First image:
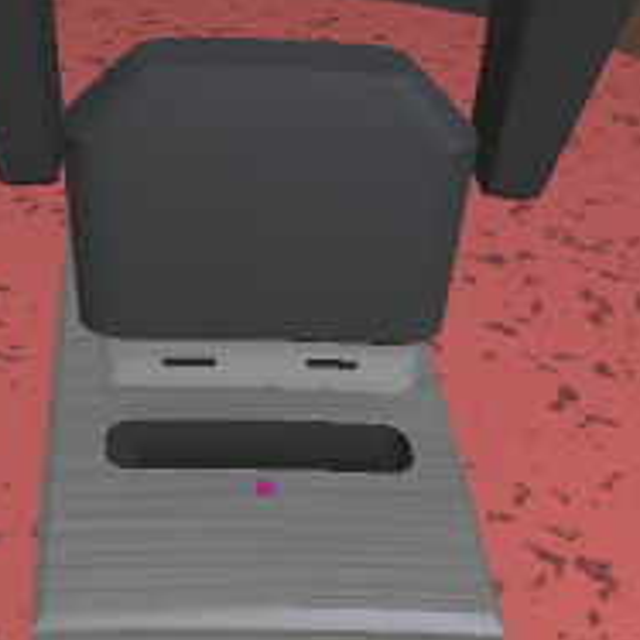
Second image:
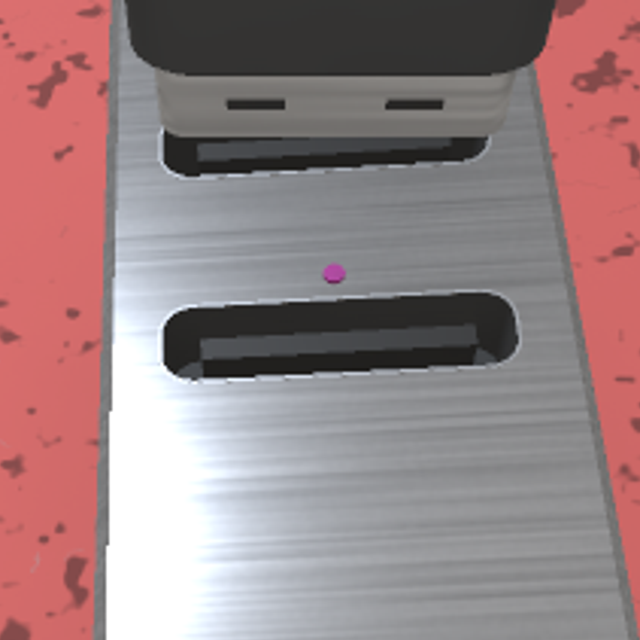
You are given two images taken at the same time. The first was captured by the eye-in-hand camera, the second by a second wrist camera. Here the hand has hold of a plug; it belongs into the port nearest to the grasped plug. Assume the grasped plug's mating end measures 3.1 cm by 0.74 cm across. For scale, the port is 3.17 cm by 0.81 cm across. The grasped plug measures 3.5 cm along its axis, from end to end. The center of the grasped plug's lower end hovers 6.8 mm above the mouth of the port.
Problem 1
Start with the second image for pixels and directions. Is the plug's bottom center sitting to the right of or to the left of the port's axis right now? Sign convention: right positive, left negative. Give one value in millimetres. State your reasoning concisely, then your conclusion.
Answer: Bottom at (332, 109), port at (323, 138)
Gap along the axis ≈ 6.8 mm
Pushed straight in, it lands at (330, 172)
Its miss has a component of 7.5 px right
Scale that way ≈ 10.34 px/mm
Offset = 7.5 / 10.34 = 0.7 mm
=> 0.7
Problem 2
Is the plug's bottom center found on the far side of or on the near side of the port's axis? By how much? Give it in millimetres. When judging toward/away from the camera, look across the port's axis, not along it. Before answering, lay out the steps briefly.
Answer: The second image: bottom at (332, 109), port at (323, 138)
The first image: bottom at (258, 367), port at (260, 444)
Let g be the gap along the axis, d the offset away from the second image's camera, and s the offset to the right in the second image
s ≈ 0.7 mm
In the second image it looks 2.3 mm out along the axis: 0.76 g + 0.65 d = 2.3
In the first image it looks 8.0 mm out along the axis: 0.76 g - 0.65 d - 0.04 s = 8.0
Solving: g = 6.8 mm, d = -4.4 mm
=> near side, 4.4 mm
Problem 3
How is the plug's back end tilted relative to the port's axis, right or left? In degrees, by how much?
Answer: right, 2 deg
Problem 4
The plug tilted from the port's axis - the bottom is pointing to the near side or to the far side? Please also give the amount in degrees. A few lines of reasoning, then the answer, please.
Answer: If it were straight, the plug would be seen about 51° from end-on
It's seen about 51° from end-on
Its back end leans 51 - 51 = 0°
=> 0 deg
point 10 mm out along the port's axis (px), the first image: (268, 368)
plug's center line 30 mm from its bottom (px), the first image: (270, 100)
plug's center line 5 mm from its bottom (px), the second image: (335, 56)
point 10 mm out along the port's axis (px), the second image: (325, 39)
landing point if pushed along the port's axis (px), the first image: (253, 416)
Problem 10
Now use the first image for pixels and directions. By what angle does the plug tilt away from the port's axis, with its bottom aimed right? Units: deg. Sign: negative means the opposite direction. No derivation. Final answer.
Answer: 2
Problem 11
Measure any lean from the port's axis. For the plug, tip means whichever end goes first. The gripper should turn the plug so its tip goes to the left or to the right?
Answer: So the tip goes to the left.
